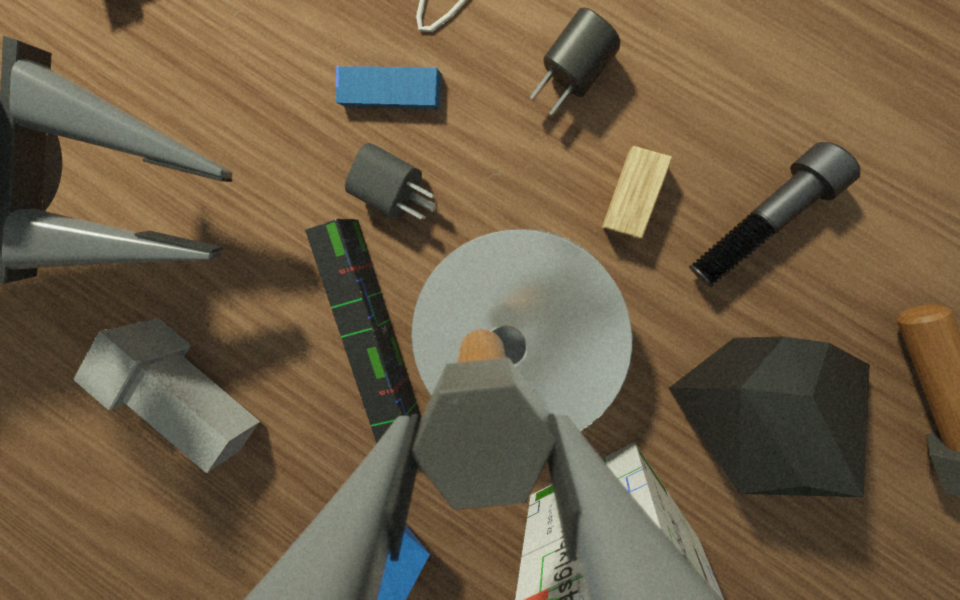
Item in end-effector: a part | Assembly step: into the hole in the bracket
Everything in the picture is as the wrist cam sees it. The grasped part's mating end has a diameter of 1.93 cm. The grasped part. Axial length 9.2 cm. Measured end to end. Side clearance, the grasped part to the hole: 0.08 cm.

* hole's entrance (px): [505, 347]
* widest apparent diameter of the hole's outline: 41 px
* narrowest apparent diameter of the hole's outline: 39 px
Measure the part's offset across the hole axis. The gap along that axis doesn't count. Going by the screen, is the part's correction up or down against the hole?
The correction is down on the screen.
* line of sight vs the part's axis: 15 degrees
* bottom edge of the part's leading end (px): [481, 366]
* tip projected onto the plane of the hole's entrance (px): [493, 332]
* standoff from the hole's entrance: 32 mm
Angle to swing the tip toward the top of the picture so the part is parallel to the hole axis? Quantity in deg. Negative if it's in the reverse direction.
1
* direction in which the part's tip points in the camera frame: [-0.01, -0.16, 0.99]
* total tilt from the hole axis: 11 degrees
